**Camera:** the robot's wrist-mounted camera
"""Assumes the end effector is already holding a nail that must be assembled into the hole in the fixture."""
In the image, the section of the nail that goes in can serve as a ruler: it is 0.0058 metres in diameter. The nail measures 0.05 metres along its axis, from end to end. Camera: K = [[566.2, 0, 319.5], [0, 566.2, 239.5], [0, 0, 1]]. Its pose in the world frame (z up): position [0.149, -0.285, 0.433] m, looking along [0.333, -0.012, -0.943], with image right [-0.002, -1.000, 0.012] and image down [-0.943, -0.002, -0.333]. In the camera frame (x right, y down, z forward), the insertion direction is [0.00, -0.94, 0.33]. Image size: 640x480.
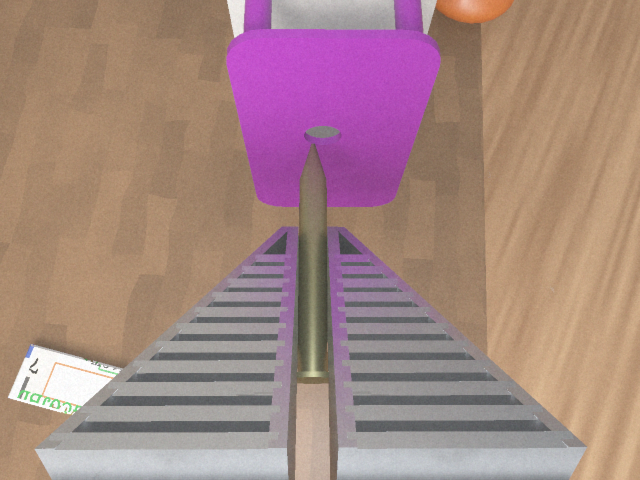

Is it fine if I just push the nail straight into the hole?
No. Move the nail 2.1 mm right and 1.1 mm away from the camera. Then slide it straight in.

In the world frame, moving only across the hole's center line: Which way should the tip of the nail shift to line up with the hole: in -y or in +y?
-y

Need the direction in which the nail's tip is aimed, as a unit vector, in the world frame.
[1.00, 0.00, 0.00]

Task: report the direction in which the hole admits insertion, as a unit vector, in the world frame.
[1.00, 0.00, 0.00]
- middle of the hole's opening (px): (322, 135)
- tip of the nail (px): (313, 144)
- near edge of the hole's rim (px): (322, 125)
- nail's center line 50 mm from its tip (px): (312, 378)
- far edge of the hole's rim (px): (322, 144)
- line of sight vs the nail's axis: 60.9°
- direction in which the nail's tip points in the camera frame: [0.00, -0.94, 0.33]
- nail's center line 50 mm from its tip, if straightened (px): (312, 378)
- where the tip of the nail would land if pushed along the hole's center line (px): (313, 133)
